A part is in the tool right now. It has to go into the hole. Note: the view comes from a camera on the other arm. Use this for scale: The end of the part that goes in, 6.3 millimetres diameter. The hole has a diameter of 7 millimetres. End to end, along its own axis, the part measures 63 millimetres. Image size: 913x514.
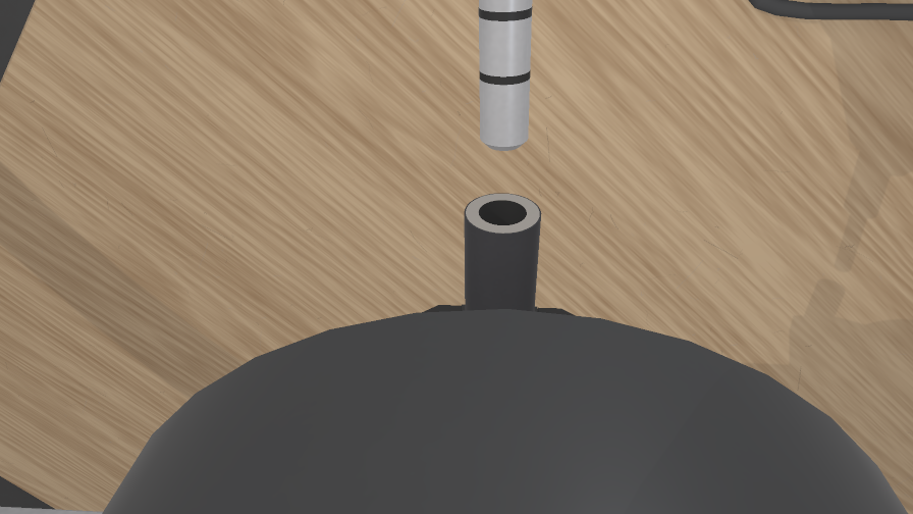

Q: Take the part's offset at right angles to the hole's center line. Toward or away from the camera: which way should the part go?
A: Away from the camera
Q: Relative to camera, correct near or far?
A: Far
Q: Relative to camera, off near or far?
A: Near
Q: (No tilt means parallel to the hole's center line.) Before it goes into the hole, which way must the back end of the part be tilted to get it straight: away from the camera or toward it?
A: The back end must be tilted 4° toward the camera.
